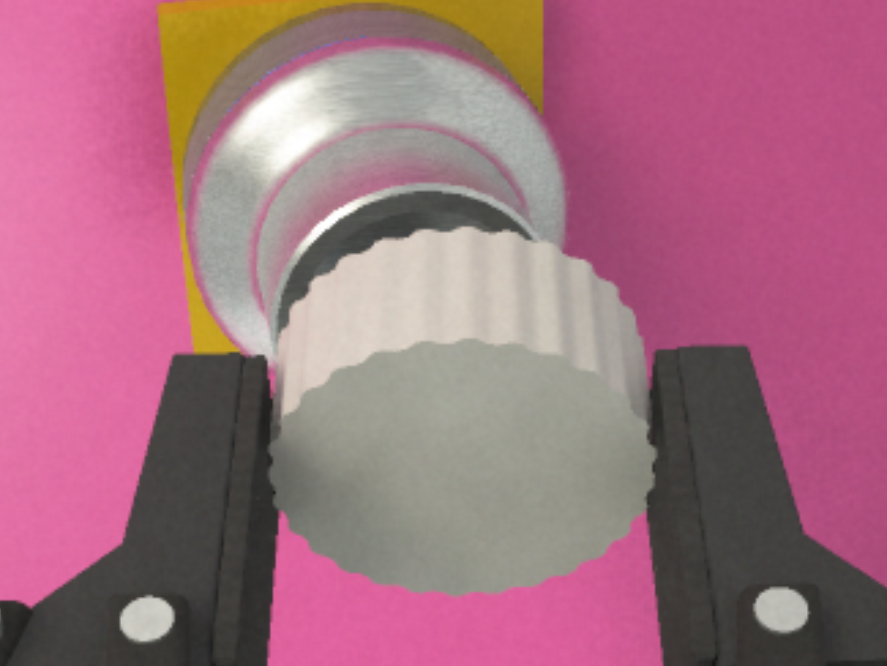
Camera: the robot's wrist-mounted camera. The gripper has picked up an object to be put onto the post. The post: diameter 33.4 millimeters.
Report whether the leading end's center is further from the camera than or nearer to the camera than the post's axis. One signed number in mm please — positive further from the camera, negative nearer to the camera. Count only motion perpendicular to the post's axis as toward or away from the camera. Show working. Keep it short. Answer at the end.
Leading end at (460, 367), post at (418, 322)
Gap along the axis ≈ 14.4 mm
Pushed straight on, it lands at (435, 306)
Its miss has a component of 9.4 px nearer to the camera
Scale that way ≈ 7.81 px/mm
Offset = 9.4 / 7.81 = 1.2 mm
=> -1.2
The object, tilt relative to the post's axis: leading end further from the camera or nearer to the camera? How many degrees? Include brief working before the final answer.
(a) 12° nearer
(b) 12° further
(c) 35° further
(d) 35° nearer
Leading end at (460, 367)
10 mm back along its center line: (461, 438)
If it were straight, that would be at (480, 415)
The difference has a component of 17.4 px further from the camera
At about 8.42 px/mm, that's 17.4 / 8.42 = 2.1 mm
Its tail end leans asin(2.1 / 10) = 12° that way, so its leading end points nearer to the camera
=> a
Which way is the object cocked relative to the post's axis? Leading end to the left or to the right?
Right
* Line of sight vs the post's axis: 29°
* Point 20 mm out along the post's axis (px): (452, 411)
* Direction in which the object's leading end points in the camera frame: [-0.01, -0.74, 0.68]
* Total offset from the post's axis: 2.7 mm
